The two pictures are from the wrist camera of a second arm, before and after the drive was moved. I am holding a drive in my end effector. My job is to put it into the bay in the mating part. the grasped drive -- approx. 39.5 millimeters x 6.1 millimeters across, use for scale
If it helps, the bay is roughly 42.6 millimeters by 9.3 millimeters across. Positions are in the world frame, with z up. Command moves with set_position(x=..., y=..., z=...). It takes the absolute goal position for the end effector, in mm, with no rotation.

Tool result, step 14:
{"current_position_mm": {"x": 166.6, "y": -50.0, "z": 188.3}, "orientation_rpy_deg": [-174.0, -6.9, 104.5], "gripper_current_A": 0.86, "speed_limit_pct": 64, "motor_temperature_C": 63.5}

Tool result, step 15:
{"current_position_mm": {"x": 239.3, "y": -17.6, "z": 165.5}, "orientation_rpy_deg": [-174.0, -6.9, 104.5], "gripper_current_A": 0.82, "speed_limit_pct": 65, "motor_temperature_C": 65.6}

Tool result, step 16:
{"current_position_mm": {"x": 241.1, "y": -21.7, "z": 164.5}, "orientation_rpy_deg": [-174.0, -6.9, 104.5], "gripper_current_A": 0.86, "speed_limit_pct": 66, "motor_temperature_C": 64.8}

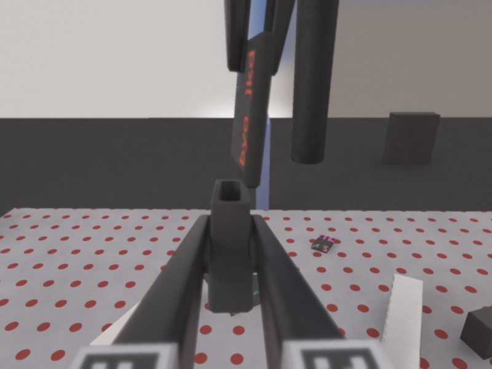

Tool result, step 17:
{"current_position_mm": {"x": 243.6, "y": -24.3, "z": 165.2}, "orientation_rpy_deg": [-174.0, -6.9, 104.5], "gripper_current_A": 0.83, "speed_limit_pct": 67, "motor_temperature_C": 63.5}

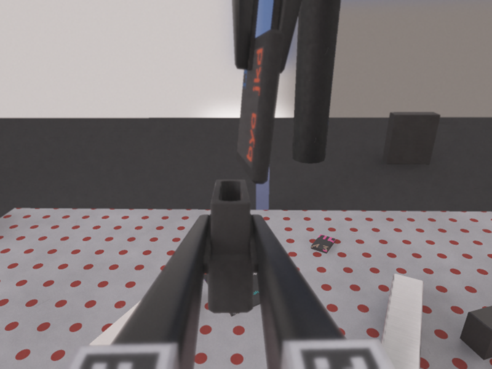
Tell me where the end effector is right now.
{"x": 243.6, "y": -24.3, "z": 165.2}
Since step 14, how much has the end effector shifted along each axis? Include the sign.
{"x": 77.0, "y": 25.7, "z": -23.1}
